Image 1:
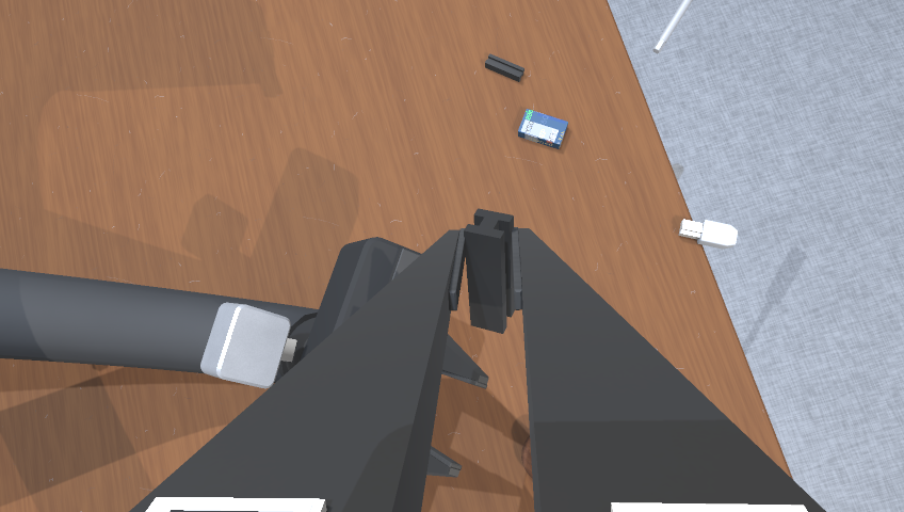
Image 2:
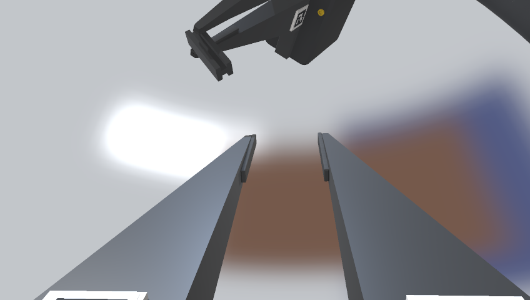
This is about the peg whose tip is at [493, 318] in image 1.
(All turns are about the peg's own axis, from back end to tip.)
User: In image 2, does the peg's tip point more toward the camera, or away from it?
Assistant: toward
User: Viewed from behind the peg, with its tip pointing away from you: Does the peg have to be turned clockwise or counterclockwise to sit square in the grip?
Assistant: counterclockwise
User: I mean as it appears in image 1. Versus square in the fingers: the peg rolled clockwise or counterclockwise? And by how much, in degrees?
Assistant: 20° clockwise
